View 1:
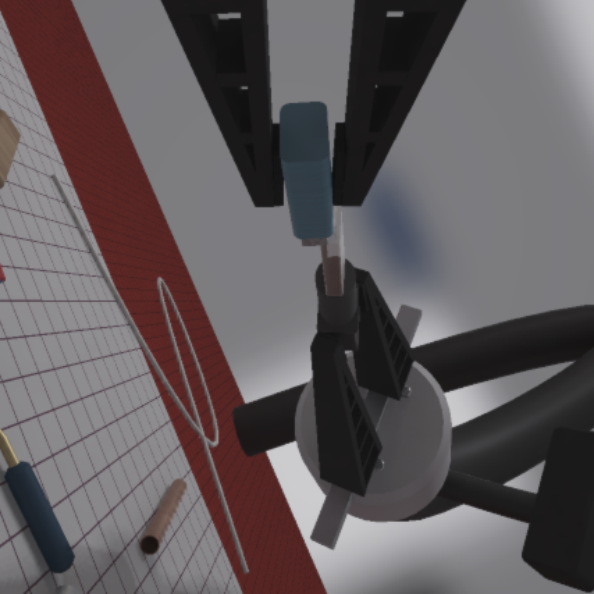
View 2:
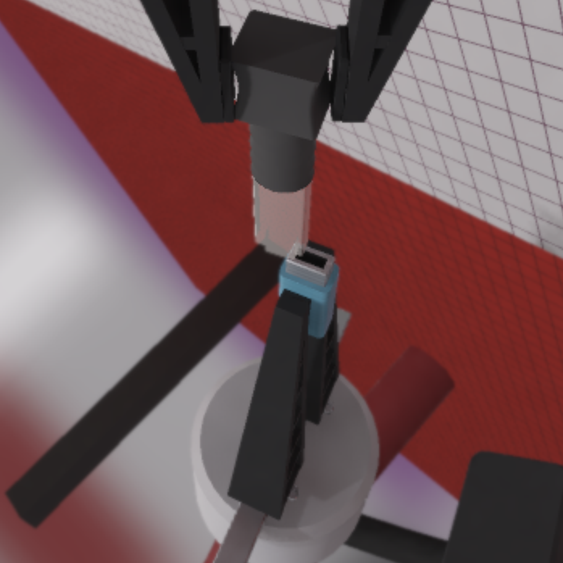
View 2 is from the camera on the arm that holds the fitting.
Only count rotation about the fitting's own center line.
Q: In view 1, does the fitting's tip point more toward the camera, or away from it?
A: Toward

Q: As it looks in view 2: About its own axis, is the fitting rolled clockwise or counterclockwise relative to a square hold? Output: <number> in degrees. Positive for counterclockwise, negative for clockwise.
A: -19.4

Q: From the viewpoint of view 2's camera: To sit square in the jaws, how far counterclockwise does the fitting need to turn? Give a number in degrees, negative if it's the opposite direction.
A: 19.4

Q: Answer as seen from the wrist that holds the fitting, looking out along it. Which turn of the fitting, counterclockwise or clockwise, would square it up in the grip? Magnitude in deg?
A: 19.4 deg counterclockwise

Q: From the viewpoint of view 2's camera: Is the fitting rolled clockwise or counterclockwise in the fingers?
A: Clockwise
